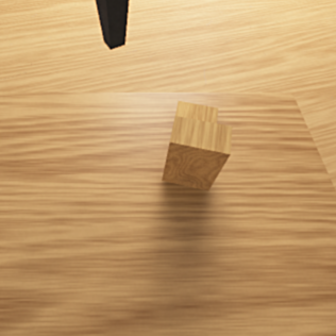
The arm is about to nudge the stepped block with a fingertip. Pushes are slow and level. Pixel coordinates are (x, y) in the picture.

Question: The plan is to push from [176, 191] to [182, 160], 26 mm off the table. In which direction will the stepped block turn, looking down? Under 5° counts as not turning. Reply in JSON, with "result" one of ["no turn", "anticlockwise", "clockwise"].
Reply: {"result": "clockwise"}
